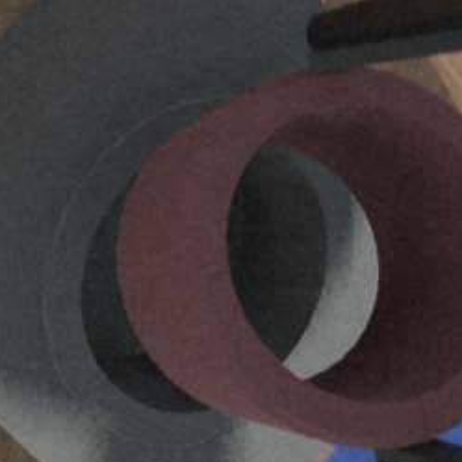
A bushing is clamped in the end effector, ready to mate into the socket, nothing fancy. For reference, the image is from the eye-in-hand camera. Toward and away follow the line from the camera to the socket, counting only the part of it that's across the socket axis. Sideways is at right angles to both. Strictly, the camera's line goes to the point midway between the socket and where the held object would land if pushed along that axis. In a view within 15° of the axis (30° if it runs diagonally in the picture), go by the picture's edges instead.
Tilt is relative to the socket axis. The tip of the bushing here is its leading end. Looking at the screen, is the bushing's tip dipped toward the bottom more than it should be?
Yes
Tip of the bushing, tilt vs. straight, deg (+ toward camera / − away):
-21°
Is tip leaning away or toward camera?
away
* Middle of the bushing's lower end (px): (266, 260)
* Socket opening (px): (210, 276)
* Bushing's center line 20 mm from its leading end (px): (349, 250)
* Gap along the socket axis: 9.8 mm
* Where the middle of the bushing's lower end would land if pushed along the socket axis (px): (221, 238)
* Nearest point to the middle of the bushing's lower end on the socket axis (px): (255, 301)
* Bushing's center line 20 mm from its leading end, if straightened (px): (386, 317)
